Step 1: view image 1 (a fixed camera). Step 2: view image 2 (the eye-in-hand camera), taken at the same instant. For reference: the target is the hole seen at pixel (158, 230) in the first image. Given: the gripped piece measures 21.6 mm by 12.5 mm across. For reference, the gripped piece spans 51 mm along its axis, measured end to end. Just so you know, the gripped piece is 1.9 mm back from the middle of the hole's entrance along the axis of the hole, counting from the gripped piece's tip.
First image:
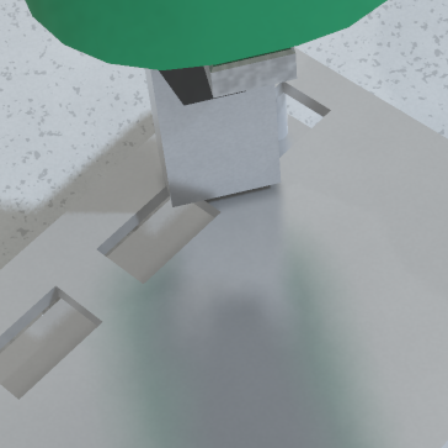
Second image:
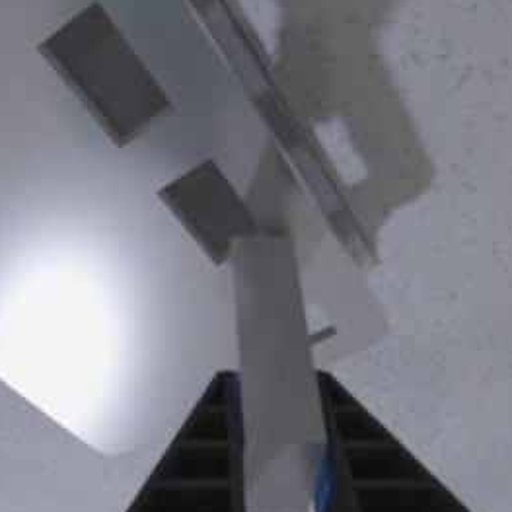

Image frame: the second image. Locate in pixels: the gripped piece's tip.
(256, 278)
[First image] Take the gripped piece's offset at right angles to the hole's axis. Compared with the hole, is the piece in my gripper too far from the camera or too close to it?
It's too far from the camera.
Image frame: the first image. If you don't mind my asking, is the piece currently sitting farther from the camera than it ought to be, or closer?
farther
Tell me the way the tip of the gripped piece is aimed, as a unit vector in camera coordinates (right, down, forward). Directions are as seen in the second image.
[0.00, -0.76, 0.65]
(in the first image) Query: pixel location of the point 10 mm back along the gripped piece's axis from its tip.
(215, 137)
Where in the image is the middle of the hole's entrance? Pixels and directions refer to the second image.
(214, 215)
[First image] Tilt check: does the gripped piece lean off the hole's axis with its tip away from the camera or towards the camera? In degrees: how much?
0°
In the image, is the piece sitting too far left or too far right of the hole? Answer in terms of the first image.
Right
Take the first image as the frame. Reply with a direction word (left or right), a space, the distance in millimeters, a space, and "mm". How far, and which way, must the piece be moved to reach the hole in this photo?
left 13.3 mm
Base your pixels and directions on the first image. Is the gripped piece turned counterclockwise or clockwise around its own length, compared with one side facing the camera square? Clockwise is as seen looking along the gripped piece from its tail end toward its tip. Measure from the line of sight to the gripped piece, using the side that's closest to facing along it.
Counterclockwise
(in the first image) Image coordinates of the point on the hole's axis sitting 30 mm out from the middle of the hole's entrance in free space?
(141, 130)
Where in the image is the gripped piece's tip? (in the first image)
(219, 170)
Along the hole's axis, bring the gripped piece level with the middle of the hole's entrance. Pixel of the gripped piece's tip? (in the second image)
(256, 272)
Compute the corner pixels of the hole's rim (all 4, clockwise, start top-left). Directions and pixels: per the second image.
(155, 192), (211, 157), (269, 238), (216, 266)
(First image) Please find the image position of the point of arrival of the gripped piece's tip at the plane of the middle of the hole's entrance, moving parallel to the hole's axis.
(220, 176)
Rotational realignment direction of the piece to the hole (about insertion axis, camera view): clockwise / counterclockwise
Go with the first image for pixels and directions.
counterclockwise
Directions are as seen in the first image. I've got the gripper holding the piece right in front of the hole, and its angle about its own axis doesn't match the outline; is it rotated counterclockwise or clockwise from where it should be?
It's rotated 35° clockwise from where it should be.
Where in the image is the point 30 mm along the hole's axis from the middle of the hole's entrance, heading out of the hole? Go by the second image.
(219, 320)
